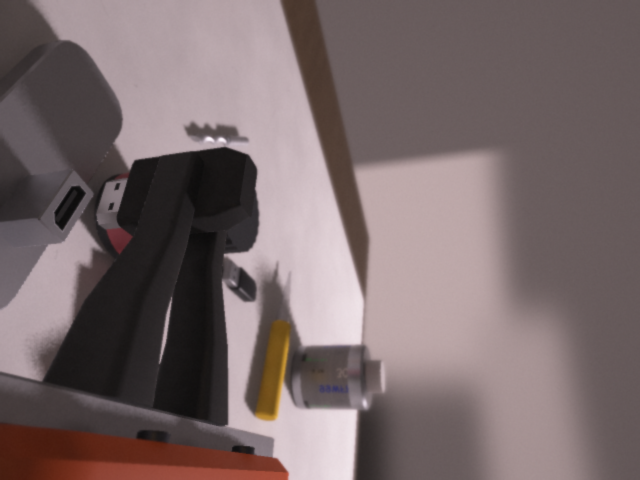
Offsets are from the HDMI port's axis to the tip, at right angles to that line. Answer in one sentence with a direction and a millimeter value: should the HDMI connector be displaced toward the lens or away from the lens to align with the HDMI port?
It should be displaced 1.8 mm toward the lens.
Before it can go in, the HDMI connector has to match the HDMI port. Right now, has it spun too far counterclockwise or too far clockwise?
counterclockwise
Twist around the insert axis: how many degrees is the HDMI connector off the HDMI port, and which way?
13°, counterclockwise
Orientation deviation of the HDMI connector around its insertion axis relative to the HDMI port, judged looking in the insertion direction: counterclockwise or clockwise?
counterclockwise
